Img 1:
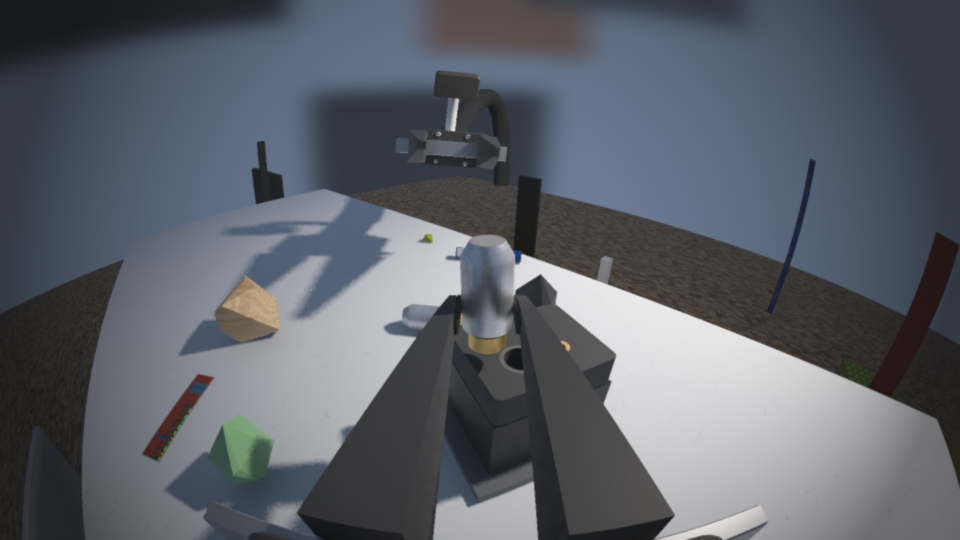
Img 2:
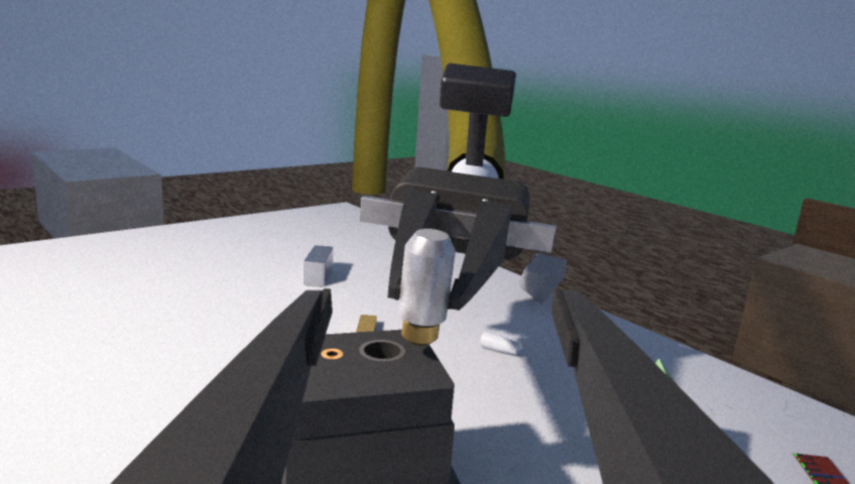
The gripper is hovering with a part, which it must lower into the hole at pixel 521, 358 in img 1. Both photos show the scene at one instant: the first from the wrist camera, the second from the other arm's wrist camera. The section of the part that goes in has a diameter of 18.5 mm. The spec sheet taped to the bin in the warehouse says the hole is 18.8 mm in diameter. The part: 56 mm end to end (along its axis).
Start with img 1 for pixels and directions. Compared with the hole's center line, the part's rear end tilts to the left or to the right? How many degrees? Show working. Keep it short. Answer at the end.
Lower end at (487, 347)
50 mm back along its center line: (487, 252)
If it were straight, that would be at (492, 254)
The difference has a component of 5.7 px to the left
At about 2.32 px/mm, that's 5.7 / 2.32 = 2.5 mm
Its rear end leans asin(2.5 / 50) = 3° that way, so its lower end points to the right
Answer: left, 3 deg

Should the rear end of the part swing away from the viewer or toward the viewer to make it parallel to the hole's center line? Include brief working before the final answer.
If it were straight, the part would be seen about 52° from end-on
It's seen about 54° from end-on
Its rear end leans 54 - 52 = 2° away from the viewer, so its lower end points toward the viewer
Answer: toward

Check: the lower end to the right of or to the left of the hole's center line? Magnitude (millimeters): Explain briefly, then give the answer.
Lower end at (487, 347), hole at (521, 358)
Gap along the axis ≈ 8.0 mm
Pushed straight in, it lands at (486, 359)
Its miss has a component of 35.0 px to the left
Scale that way ≈ 1.94 px/mm
Offset = 35.0 / 1.94 = 18.0 mm
Answer: left, 18.0 mm

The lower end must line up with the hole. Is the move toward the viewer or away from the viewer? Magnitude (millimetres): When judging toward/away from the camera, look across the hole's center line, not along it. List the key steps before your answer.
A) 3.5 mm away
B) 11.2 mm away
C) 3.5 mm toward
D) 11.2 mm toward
Img 1: lower end at (487, 347), hole at (521, 358)
Img 2: lower end at (419, 339), hole at (382, 350)
Let g be the gap along the axis, d the offset away from img 1's camera, and s the offset to the right in img 1
s ≈ -18.0 mm
In img 1 it looks 3.3 mm out along the axis: 0.77 g + 0.63 d + 0.04 s = 3.3
In img 2 it looks 6.2 mm out along the axis: 0.89 g - 0.44 d + 0.14 s = 6.2
Solving: g = 8.1 mm, d = -3.5 mm
Answer: A
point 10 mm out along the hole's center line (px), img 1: (523, 343)
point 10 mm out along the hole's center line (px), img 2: (383, 332)
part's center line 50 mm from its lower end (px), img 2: (430, 245)
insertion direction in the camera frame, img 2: [-0.07, 0.95, 0.30]
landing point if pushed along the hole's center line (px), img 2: (418, 353)
